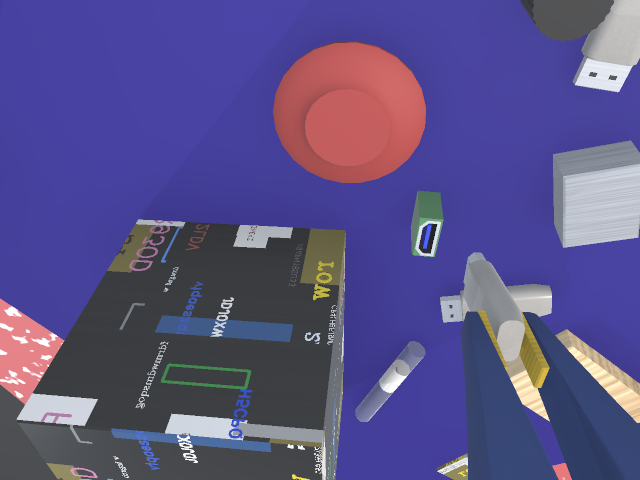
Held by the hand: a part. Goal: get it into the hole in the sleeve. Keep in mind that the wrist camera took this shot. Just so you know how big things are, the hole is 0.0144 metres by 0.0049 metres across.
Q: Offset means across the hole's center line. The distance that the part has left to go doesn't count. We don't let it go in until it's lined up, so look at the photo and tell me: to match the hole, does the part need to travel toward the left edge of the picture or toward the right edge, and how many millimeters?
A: Toward the left edge, 14.4 mm

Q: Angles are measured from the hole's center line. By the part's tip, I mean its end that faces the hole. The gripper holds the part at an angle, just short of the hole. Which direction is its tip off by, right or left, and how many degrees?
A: Left, 8 degrees

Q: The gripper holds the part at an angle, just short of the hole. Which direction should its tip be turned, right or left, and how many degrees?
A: Right, 8 degrees

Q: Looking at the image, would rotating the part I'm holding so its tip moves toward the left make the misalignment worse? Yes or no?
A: Yes

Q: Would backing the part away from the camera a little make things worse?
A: Yes

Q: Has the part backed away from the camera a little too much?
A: Yes

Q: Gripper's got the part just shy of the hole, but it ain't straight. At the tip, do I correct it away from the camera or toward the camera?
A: Toward

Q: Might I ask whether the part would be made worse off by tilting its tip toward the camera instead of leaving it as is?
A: No
